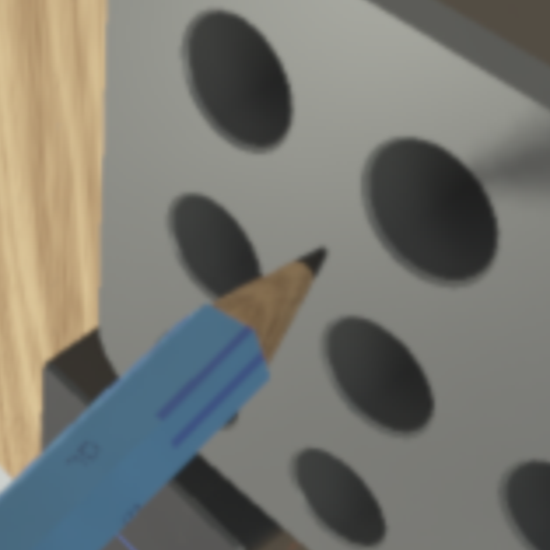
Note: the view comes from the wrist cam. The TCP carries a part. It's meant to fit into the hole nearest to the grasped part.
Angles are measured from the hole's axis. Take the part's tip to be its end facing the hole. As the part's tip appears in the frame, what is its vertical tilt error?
Tip tilted up
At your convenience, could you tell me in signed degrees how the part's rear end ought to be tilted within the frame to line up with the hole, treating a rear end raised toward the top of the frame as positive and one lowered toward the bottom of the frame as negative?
+7°
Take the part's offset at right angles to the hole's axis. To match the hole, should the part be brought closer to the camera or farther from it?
Closer
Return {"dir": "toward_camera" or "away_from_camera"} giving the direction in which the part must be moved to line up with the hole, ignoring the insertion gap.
{"dir": "toward_camera"}
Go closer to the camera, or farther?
Closer.
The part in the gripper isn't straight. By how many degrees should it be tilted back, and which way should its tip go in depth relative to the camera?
8°, tip toward the camera
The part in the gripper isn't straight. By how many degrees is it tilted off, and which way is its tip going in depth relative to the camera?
8°, tip away from the camera
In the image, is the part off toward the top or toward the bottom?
Top
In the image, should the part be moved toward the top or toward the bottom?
Bottom
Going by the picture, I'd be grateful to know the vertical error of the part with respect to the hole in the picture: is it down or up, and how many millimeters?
Up, 3 mm
